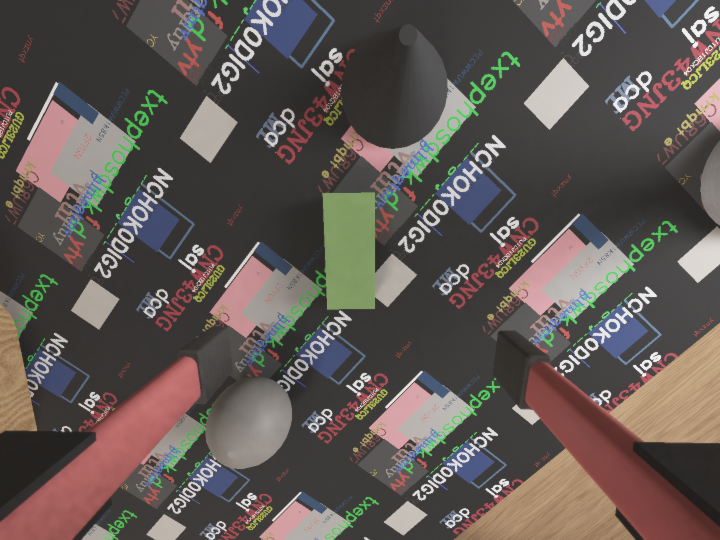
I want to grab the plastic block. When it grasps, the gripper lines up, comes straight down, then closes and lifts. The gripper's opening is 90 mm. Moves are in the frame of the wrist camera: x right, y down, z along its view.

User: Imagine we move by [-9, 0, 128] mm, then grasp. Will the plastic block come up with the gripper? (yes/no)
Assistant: yes

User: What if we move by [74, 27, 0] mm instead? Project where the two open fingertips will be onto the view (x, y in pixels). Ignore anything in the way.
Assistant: [446, 427] and [712, 432]
